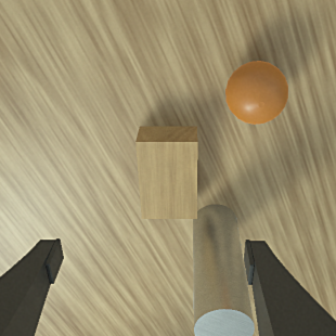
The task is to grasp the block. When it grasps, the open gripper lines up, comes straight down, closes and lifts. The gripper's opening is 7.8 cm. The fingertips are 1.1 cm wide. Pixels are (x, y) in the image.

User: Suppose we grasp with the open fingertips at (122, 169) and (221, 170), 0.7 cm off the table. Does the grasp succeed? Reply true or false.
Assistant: true
